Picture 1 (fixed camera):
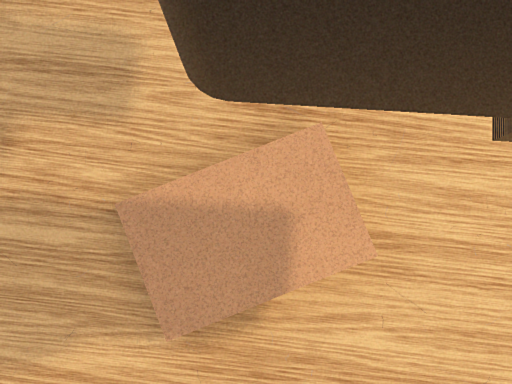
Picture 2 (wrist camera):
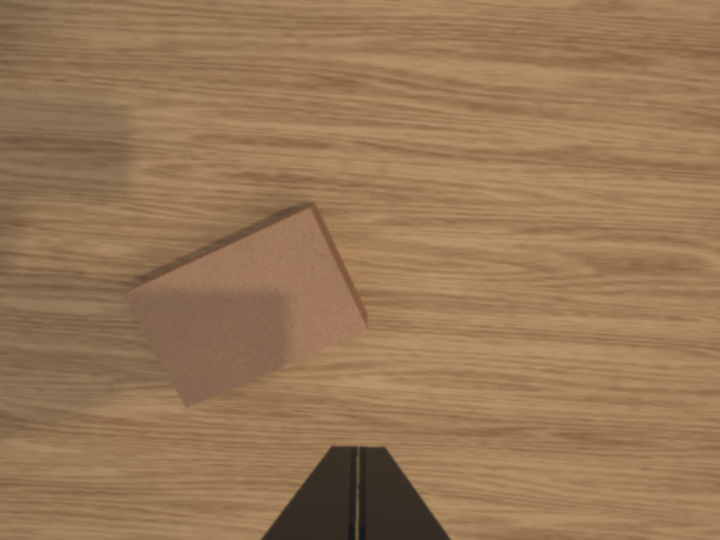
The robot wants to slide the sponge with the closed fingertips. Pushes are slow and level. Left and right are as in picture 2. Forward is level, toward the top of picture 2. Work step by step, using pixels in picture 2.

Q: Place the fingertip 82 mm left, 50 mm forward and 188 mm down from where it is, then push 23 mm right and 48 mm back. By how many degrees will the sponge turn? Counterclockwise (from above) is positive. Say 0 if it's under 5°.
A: Center of mass: (251, 304)
Path: (207, 182) to (253, 270)
Looking along the push, its line passes 8 mm left of the center of mass.
Pushing on the left turns it clockwise.
Answer: -17
